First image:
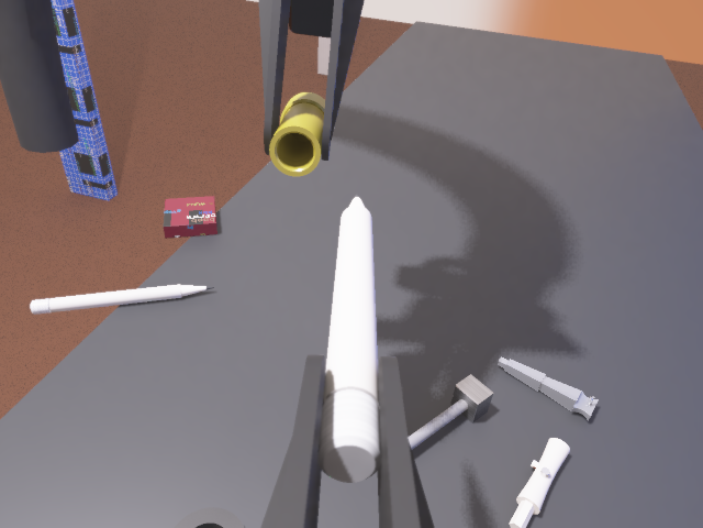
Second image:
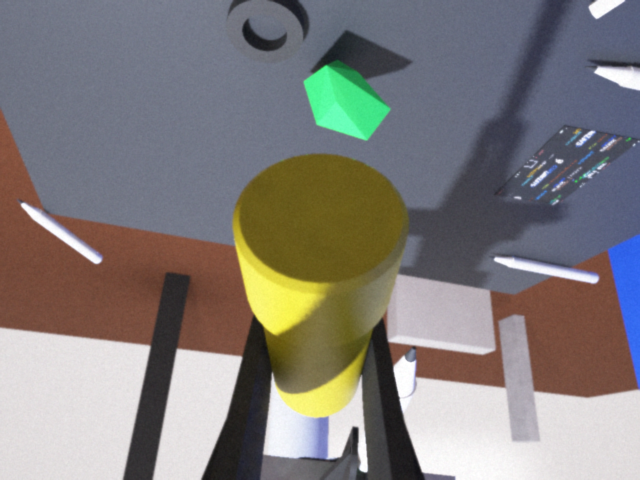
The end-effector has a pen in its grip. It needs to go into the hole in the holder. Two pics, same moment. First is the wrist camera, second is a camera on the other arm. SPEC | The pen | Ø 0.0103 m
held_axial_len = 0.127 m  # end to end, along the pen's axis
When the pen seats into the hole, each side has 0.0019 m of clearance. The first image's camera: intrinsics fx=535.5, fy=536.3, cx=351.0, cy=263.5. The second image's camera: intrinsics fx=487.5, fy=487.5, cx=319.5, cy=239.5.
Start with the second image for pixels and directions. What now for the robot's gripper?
Move the pen 20.7 mm to the left and 17.3 mm toward the viewer. Then guide it straight in.
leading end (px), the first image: x=357, y=195
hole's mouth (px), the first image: x=295, y=151
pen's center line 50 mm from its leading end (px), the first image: x=355, y=253
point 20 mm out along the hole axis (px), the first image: x=288, y=168
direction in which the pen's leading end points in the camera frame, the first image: [0.02, -0.45, 0.89]
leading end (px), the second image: x=414, y=347
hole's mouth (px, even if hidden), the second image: x=316, y=372
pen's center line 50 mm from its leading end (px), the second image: x=387, y=408
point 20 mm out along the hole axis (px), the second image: x=316, y=399
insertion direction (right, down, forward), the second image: [0.01, -0.57, -0.82]
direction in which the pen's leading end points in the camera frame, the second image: [0.02, -0.59, -0.81]
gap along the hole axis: 10.6 mm
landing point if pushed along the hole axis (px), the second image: x=421, y=330
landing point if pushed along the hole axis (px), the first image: x=357, y=185
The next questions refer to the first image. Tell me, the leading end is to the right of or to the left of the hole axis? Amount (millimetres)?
right, 25.6 mm
